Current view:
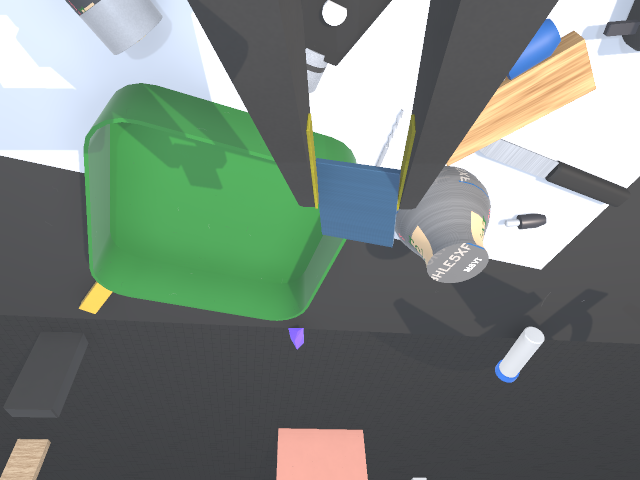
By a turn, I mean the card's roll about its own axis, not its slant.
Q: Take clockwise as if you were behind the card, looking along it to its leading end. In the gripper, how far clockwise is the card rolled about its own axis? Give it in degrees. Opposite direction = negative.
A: +13
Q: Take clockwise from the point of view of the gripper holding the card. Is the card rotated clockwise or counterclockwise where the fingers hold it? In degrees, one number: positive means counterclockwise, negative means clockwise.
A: -13
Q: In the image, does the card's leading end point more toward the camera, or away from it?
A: away
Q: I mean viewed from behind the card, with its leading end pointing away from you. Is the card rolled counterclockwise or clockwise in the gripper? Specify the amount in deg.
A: 13° clockwise
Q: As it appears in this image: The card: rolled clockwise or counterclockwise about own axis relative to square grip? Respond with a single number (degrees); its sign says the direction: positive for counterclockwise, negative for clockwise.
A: -13
